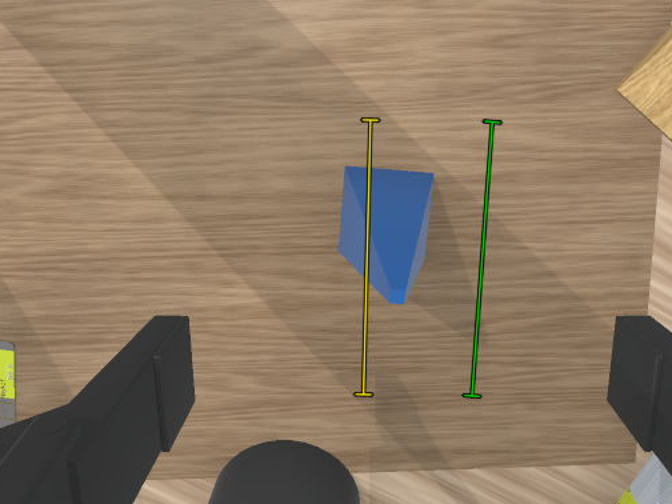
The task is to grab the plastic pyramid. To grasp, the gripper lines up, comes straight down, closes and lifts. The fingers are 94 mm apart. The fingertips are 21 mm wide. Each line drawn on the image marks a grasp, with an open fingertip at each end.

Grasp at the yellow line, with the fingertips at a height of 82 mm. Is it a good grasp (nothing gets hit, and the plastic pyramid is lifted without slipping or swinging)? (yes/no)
yes
